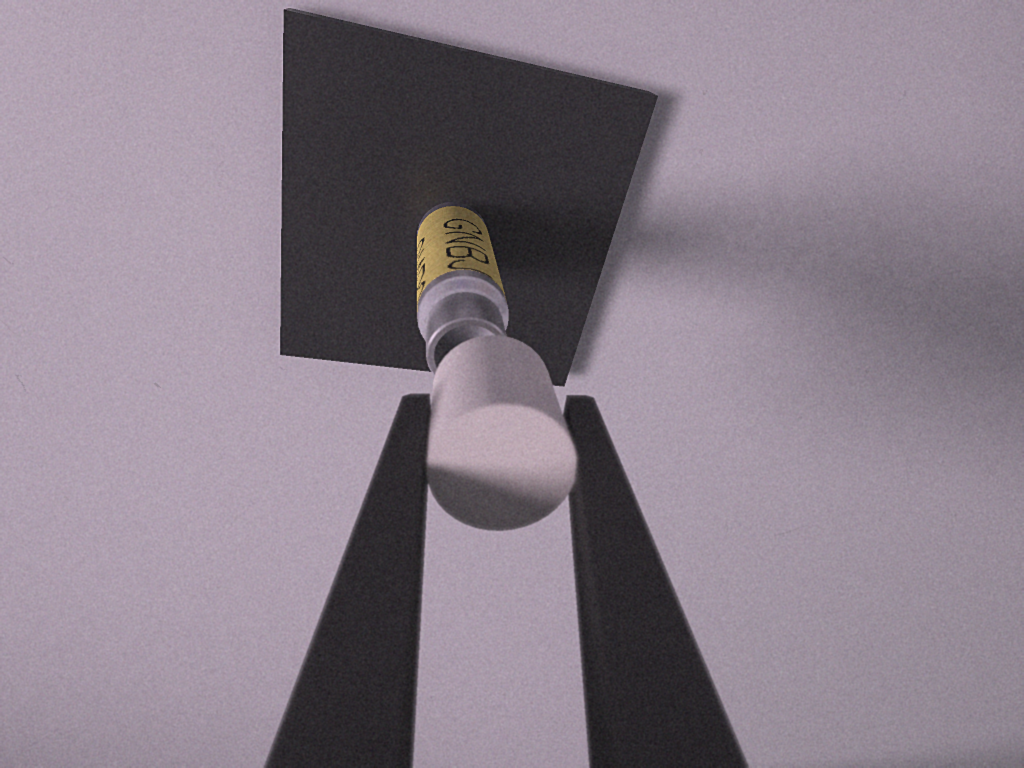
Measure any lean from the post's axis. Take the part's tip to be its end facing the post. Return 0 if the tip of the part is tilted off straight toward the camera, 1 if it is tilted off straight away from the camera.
1
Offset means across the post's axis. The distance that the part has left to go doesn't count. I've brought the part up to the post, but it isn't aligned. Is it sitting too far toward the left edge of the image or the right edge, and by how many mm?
The right edge, 3 mm
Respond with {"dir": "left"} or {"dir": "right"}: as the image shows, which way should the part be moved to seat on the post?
{"dir": "left"}
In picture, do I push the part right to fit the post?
No
